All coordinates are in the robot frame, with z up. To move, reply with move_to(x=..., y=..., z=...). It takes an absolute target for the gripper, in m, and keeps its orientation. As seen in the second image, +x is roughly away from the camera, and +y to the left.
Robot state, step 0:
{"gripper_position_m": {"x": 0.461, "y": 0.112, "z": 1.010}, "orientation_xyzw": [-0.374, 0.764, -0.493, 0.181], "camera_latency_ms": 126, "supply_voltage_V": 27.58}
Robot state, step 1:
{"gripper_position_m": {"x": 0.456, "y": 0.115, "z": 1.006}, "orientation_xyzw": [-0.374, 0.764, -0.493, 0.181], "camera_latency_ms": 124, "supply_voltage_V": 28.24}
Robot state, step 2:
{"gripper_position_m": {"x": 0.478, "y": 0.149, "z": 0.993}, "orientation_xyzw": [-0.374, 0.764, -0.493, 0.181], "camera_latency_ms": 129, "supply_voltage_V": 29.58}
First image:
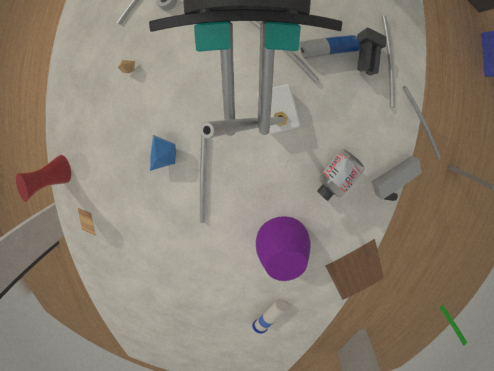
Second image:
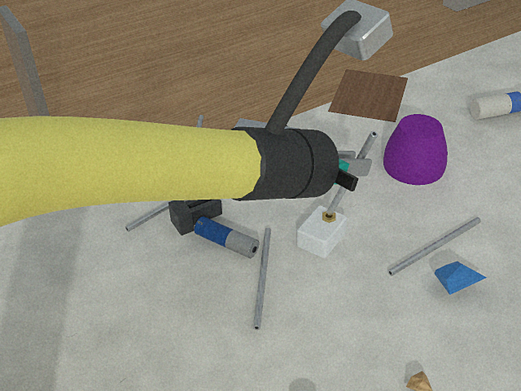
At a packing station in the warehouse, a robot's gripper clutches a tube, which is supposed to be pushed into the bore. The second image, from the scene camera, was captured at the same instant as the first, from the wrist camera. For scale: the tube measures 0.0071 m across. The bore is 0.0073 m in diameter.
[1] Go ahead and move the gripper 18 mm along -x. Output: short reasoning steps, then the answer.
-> Now at {"x": 0.478, "y": 0.149, "z": 0.993}
Move by {"x": -0.018, "y": 0.000, "z": 0.000}
x: 0.478 - 0.018 = 0.460
y: 0.149 + 0.000 = 0.149
z: 0.993 + 0.000 = 0.993
So: move_to(x=0.460, y=0.149, z=0.993)
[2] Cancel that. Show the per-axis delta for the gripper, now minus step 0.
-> {"x": 0.017, "y": 0.037, "z": -0.017}
